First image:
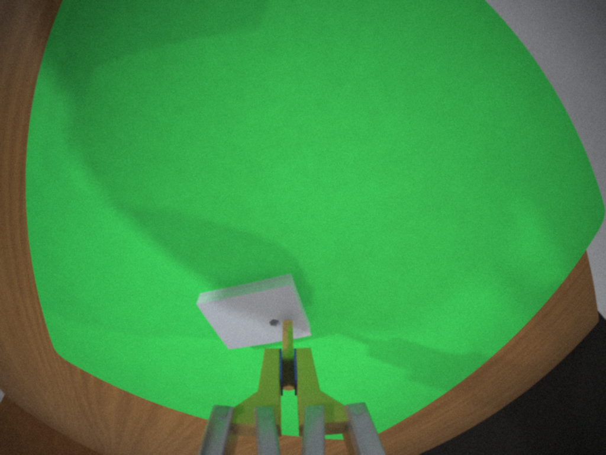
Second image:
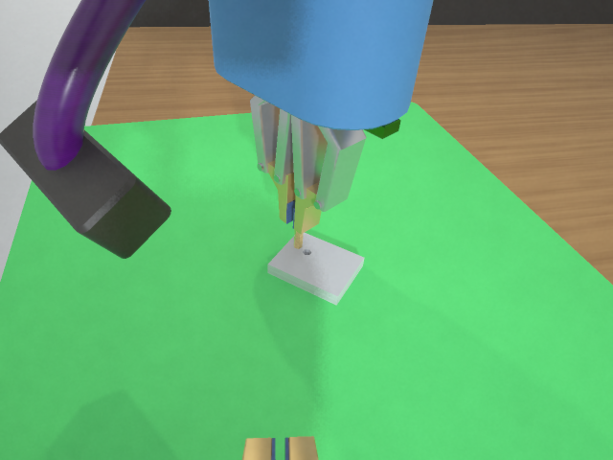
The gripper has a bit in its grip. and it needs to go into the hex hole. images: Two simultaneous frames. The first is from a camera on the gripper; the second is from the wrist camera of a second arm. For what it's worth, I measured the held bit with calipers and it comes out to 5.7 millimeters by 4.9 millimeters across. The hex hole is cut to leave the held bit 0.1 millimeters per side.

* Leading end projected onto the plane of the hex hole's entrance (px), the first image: [287, 320]
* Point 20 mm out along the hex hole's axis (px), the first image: [274, 355]
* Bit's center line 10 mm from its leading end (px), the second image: [298, 234]
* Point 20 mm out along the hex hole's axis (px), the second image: [308, 228]
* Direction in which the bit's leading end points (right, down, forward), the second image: [-0.07, 0.76, 0.65]
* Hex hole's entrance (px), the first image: [274, 323]
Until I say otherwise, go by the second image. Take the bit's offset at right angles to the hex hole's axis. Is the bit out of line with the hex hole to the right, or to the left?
left
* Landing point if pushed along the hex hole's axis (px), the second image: [297, 248]
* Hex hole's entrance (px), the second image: [307, 252]
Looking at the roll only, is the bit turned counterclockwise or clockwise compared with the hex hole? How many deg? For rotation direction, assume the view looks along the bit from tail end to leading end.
16.3° clockwise
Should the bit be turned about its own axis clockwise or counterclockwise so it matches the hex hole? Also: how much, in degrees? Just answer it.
16.3° counterclockwise
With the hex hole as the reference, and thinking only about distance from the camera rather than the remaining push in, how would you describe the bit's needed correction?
Closer to the camera
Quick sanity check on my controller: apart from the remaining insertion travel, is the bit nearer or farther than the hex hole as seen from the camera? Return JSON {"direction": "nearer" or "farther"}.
{"direction": "farther"}
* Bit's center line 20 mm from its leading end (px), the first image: [288, 356]
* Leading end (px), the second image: [297, 246]
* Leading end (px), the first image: [287, 322]
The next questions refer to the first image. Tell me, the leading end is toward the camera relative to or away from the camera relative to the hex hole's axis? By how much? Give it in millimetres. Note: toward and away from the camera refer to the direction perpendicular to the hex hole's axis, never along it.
2.4 mm toward
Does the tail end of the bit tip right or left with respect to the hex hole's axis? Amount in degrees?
0.4° left
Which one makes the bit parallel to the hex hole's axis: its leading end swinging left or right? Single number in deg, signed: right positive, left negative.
-0.4
